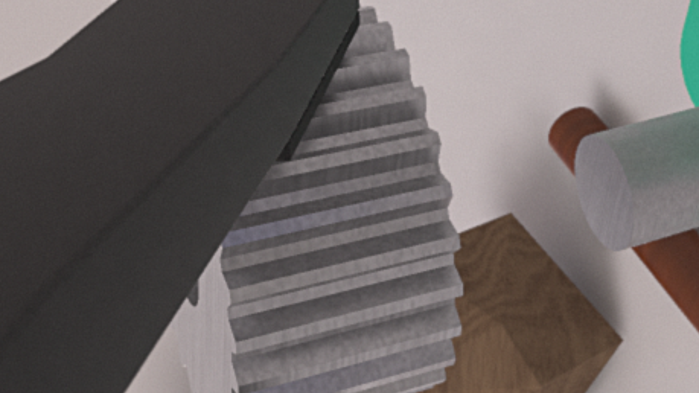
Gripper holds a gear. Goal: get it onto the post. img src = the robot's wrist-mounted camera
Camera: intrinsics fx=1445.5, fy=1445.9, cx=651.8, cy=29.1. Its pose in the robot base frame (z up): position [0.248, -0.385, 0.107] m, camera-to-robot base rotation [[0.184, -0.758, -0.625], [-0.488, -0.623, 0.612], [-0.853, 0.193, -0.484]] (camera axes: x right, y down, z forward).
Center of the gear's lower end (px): (387, 194)
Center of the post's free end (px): (603, 193)
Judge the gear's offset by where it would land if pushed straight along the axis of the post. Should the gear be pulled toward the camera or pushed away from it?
pulled
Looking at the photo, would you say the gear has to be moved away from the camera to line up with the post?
No
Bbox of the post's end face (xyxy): [574, 135, 633, 251]
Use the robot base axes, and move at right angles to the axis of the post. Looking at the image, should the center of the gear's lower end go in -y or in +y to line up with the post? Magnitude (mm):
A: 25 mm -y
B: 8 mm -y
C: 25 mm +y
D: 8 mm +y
B
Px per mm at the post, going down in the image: 9.0
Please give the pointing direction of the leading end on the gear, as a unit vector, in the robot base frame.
[-0.01, -0.04, -1.00]
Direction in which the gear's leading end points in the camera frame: [0.87, -0.16, 0.47]
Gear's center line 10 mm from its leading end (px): (296, 214)
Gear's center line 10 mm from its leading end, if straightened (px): (297, 218)
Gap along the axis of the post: 23 mm
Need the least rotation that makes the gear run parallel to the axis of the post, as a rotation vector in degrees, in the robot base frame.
[2, -1, 0]
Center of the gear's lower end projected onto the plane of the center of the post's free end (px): (573, 145)
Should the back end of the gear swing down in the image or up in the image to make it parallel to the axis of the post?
Down
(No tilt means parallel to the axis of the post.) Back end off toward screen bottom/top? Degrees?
Toward screen top, 2°
